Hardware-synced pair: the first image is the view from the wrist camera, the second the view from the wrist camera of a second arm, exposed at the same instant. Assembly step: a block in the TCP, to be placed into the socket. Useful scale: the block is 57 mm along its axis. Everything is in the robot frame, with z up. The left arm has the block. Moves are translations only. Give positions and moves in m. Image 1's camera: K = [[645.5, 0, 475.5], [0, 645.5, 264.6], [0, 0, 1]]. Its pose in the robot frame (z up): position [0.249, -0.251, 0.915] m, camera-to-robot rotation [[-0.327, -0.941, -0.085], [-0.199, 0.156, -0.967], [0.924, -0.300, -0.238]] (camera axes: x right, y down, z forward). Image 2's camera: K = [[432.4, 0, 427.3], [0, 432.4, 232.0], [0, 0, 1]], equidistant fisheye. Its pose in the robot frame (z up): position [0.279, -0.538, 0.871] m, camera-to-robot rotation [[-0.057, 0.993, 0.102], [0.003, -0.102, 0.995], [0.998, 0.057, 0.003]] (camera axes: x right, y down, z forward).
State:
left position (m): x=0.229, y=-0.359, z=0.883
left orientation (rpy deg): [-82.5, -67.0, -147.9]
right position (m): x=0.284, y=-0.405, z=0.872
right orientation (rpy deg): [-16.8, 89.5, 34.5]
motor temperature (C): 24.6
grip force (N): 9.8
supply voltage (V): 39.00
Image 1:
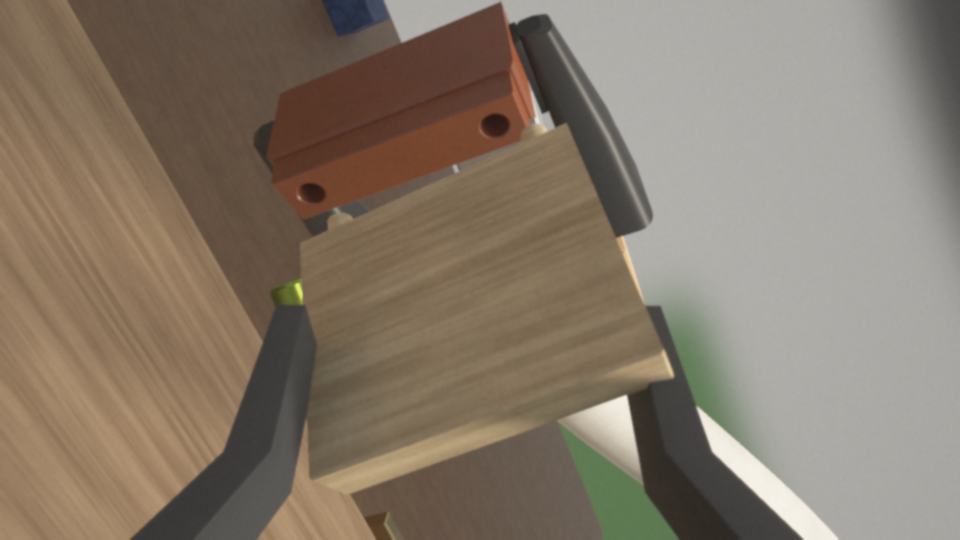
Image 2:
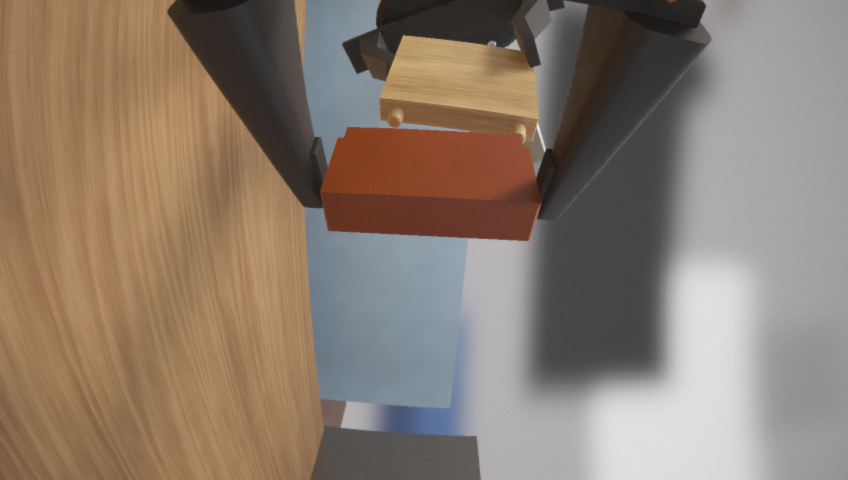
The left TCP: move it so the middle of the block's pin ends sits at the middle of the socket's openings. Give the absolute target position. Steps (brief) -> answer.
Now at x=0.229, y=-0.359, z=0.883
Move by x=0.006, y=-0.007, z=-0.008
x: 0.229 + 0.006 = 0.235
y: -0.359 - 0.007 = -0.366
z: 0.883 - 0.008 = 0.875
So: x=0.235, y=-0.366, z=0.875
